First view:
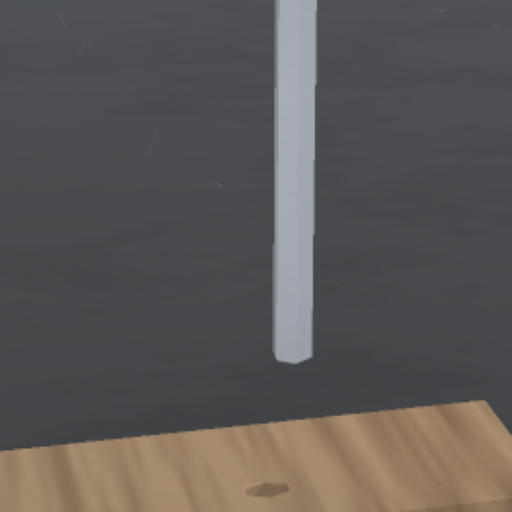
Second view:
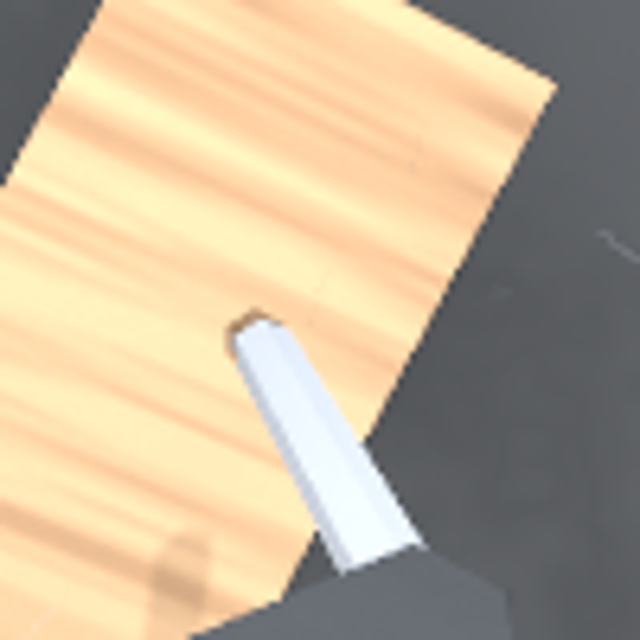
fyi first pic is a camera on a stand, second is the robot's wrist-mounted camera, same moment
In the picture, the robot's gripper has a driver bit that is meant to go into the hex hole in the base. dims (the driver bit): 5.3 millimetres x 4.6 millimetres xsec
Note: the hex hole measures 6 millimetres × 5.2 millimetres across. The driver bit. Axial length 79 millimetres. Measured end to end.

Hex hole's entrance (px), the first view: (266, 489)
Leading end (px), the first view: (292, 355)
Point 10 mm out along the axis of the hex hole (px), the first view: (263, 416)
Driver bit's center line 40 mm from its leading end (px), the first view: (295, 75)
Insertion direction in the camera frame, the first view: [0.00, 0.98, 0.21]
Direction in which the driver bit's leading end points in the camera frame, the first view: [-0.08, 0.91, 0.41]
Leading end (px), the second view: (262, 346)
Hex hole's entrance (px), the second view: (255, 341)
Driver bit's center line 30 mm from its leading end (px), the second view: (350, 505)
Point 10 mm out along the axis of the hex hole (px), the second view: (252, 371)
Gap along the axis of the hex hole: 17.5 mm
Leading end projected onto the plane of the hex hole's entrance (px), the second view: (265, 297)
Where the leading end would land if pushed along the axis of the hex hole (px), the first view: (297, 482)
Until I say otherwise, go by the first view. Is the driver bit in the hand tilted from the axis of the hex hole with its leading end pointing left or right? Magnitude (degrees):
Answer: Left, 2.4°
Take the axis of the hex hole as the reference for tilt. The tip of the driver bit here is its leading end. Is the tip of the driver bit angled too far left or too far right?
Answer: Too far left
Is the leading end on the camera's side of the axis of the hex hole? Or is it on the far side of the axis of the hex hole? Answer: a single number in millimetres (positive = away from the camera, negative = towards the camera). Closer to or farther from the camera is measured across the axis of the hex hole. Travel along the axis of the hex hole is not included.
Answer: 1.7
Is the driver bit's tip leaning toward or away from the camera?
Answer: It's leaning away from the camera.
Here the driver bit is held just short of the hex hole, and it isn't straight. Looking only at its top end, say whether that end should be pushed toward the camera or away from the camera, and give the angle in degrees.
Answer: Away from the camera, 13.3°
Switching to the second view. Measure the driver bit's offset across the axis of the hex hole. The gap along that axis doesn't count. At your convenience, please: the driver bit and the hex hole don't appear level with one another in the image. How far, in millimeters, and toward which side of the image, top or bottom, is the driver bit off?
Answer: Toward the top, 4.2 mm
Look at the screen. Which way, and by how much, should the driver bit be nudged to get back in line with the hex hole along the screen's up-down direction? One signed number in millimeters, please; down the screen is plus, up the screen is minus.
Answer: +4.2 mm
